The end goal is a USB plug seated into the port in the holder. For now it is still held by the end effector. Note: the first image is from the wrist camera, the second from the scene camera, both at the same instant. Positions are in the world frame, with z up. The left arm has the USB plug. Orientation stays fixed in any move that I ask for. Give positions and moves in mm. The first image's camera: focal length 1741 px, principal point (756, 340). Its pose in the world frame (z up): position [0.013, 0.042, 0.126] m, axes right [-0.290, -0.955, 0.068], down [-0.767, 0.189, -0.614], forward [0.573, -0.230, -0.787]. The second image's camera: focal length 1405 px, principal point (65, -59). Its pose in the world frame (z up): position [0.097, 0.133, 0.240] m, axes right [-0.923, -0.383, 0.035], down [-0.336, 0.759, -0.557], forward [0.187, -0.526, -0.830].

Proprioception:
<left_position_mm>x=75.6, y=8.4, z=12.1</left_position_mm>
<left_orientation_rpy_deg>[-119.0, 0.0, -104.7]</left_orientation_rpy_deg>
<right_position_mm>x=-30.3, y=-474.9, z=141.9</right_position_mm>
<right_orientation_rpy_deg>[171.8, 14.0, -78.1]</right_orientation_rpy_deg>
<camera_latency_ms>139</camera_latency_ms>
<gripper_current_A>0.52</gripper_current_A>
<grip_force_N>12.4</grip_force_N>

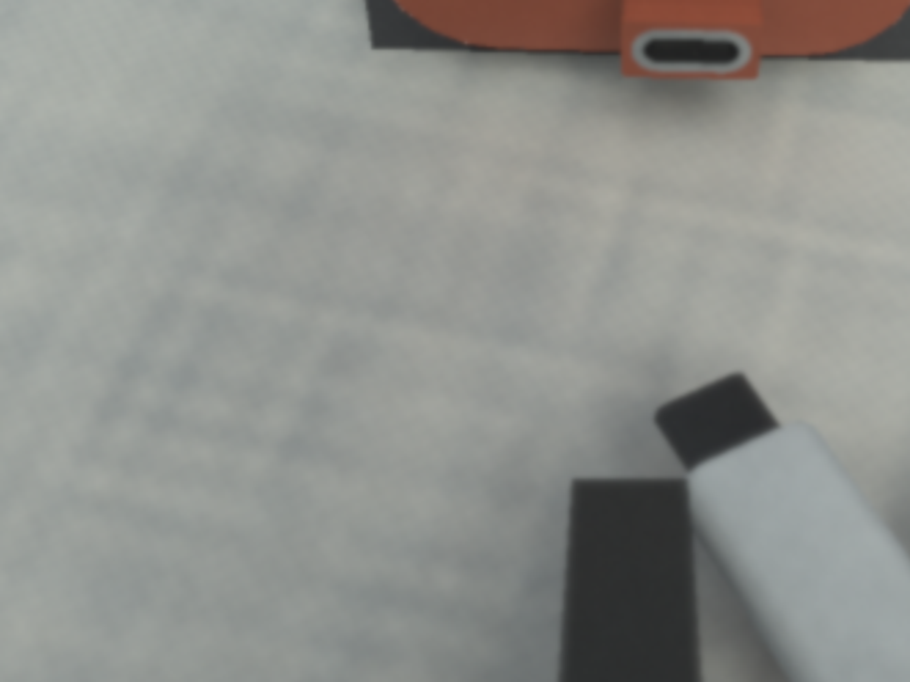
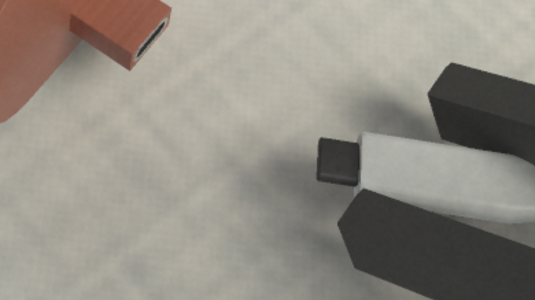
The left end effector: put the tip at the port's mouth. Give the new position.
x=110.7, y=-0.7, z=14.9

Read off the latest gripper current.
0.52 A
